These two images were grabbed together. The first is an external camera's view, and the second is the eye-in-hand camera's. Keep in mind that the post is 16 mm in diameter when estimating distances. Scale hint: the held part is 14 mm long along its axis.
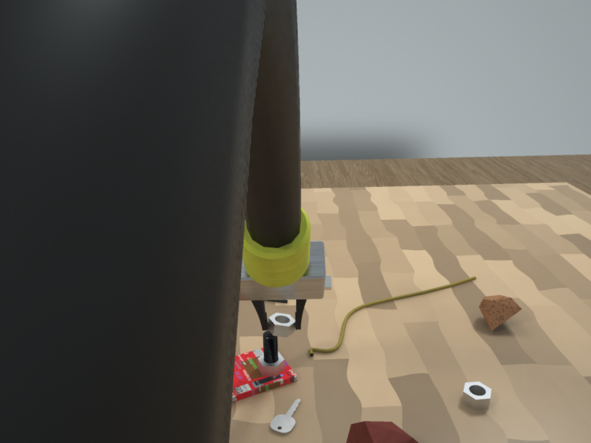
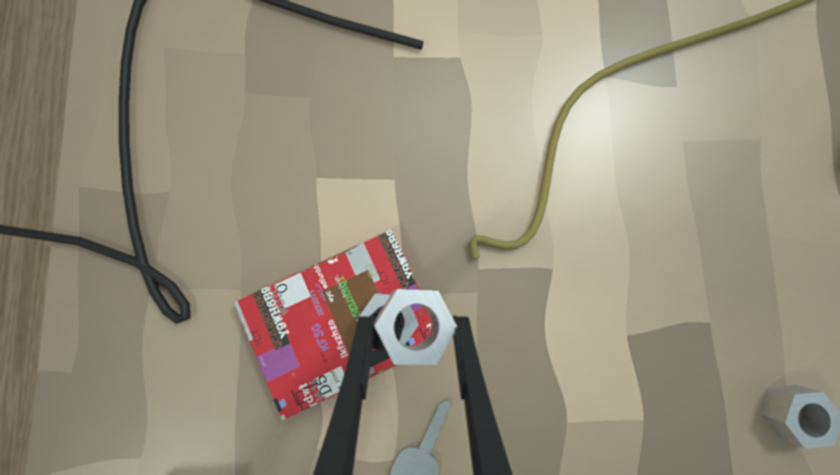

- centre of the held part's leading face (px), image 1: (280, 330)
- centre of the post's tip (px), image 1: (270, 334)
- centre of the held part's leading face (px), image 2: (410, 324)
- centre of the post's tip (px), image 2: (381, 331)
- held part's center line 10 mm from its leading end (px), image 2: (415, 326)
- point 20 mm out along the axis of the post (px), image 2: (376, 338)
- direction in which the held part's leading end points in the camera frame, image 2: [-0.18, 0.16, 0.97]
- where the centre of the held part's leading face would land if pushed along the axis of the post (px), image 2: (410, 323)
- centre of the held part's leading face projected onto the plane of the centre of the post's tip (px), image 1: (280, 332)

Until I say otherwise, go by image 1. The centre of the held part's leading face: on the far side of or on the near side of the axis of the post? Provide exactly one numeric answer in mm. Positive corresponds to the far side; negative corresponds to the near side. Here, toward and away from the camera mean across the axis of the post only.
2.4

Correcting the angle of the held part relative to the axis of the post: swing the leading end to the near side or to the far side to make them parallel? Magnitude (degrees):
2° to the far side

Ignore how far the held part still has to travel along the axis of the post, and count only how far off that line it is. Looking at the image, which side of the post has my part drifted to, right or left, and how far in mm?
Right, 11.5 mm

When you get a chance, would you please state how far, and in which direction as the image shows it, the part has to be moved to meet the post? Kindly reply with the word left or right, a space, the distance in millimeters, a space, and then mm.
left 11.5 mm

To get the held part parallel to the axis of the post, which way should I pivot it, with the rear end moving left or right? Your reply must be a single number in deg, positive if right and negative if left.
-9

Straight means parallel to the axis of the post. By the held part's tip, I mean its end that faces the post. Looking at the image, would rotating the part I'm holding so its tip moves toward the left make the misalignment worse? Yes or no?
Yes
